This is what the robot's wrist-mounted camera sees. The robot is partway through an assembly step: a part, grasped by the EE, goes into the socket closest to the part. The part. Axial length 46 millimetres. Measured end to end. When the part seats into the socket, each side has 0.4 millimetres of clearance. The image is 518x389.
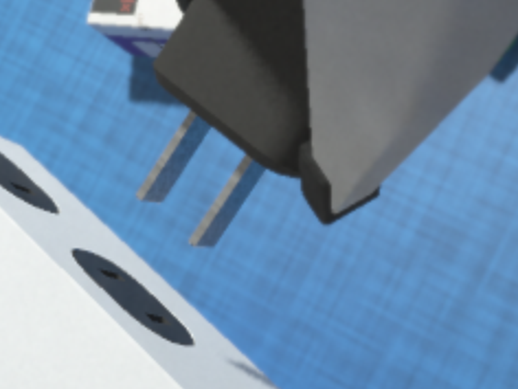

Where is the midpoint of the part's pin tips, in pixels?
(173, 222)
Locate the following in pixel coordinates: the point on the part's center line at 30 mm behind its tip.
(273, 71)
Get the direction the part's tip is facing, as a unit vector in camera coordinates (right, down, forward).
[-0.56, 0.81, 0.16]
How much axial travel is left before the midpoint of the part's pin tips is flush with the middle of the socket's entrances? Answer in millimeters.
16.7 mm
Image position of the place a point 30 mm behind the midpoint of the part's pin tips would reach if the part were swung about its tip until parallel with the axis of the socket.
(286, 80)
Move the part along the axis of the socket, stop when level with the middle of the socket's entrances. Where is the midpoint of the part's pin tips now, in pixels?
(111, 301)
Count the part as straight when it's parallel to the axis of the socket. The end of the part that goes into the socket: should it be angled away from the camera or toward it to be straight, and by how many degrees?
Toward the camera, 8.1°
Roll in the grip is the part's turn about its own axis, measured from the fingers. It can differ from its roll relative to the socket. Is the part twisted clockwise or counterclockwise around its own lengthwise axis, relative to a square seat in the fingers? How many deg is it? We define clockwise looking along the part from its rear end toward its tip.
counterclockwise, 3.1°
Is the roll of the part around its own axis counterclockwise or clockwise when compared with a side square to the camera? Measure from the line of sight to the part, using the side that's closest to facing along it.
clockwise
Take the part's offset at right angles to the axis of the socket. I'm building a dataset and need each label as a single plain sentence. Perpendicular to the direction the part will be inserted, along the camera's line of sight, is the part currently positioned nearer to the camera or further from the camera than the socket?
It is positioned nearer to the camera.
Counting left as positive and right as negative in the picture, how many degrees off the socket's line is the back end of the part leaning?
4.7°
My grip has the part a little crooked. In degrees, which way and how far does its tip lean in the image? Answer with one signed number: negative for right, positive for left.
-4.7°
